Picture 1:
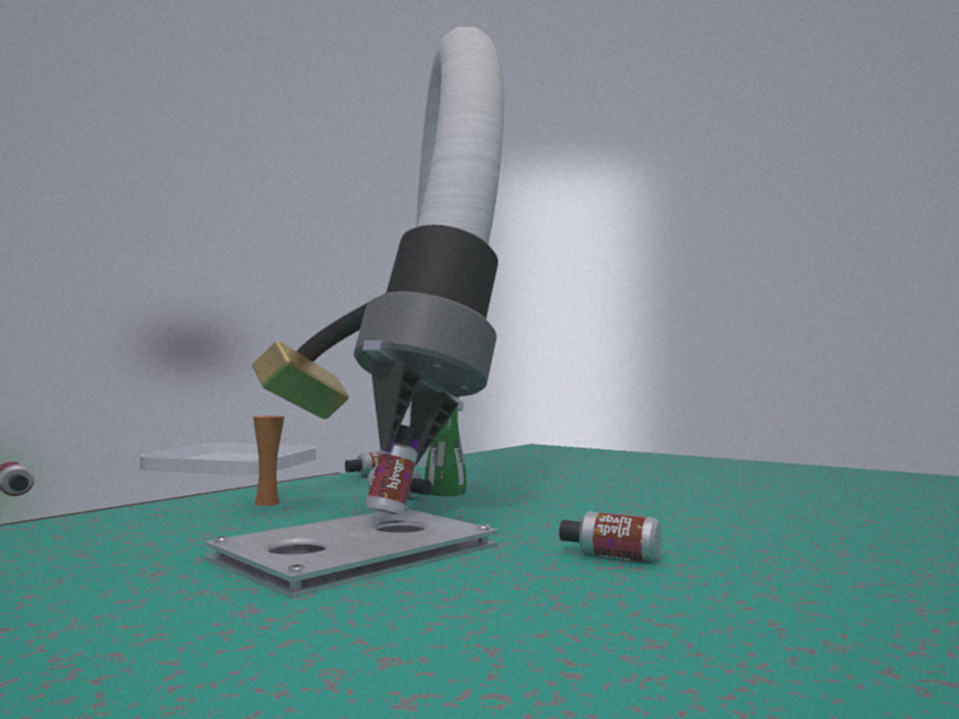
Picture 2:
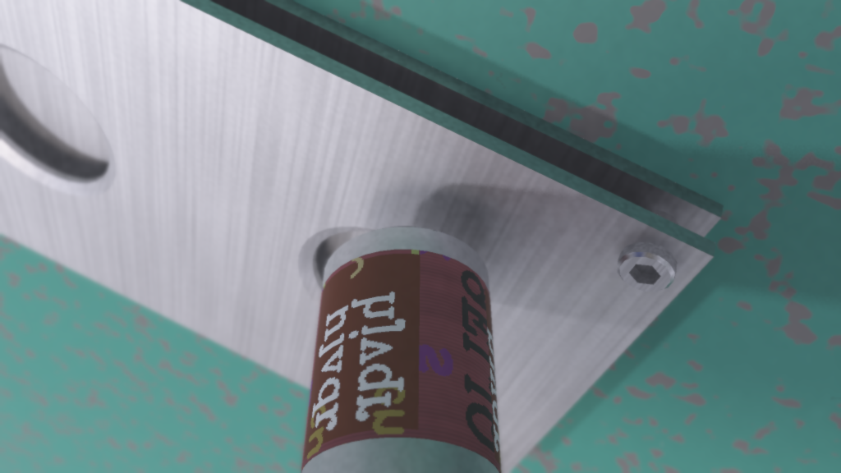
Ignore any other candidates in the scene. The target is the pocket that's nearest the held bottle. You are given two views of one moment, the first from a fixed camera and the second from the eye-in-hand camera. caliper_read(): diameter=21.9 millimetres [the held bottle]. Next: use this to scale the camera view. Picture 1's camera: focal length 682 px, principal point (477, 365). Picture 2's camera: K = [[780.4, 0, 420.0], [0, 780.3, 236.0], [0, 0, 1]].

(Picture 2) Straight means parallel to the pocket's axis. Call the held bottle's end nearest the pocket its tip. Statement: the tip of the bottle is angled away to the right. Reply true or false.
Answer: false
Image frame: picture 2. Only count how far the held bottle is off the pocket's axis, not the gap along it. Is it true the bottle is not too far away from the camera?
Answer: Yes
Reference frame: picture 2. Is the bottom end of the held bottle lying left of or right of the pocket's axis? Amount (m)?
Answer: right, 0.0005 m
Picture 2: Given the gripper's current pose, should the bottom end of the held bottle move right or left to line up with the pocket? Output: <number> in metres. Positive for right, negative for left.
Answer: -0.0005
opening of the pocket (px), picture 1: (400, 526)
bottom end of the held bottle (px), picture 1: (383, 511)
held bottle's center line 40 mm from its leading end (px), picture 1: (400, 442)
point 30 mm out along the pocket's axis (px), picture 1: (401, 471)
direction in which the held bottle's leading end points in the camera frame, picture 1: [-0.20, 0.92, -0.33]
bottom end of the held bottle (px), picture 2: (406, 270)
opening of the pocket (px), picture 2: (386, 299)
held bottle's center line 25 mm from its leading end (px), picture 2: (402, 442)
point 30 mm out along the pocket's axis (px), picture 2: (296, 466)
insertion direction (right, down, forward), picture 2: [0.37, -0.69, 0.62]
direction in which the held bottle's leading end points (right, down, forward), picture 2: [0.01, -0.75, 0.66]
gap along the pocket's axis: 0.0056 m
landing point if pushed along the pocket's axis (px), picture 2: (421, 241)
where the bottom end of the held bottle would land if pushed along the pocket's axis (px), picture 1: (383, 520)
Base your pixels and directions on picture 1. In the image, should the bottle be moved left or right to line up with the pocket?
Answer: Right
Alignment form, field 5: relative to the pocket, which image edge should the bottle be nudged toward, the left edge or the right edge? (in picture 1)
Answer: Right edge
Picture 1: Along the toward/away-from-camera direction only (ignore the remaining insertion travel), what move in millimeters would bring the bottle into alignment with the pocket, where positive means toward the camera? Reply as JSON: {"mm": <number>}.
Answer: {"mm": 14.0}
